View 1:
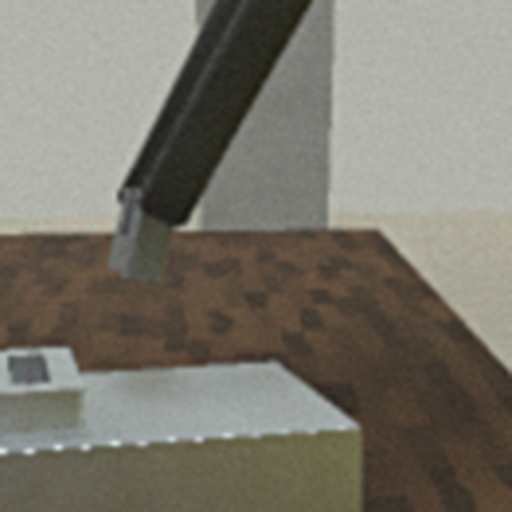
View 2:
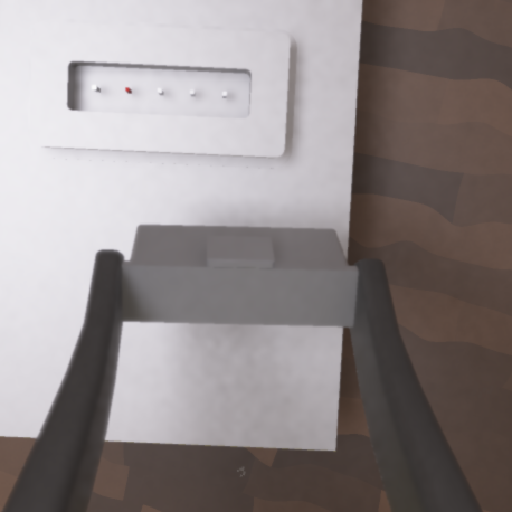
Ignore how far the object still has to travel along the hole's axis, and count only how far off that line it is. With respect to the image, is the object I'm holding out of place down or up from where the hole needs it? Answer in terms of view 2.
down

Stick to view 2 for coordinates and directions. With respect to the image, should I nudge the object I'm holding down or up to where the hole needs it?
up

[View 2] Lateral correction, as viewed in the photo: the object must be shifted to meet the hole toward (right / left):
Left

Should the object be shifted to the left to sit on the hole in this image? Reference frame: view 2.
Yes

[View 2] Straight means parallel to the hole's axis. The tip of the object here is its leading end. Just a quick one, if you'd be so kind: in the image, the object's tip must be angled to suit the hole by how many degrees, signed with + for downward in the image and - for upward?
+16°

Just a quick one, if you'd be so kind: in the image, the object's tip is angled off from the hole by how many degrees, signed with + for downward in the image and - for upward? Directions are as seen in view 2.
-16°
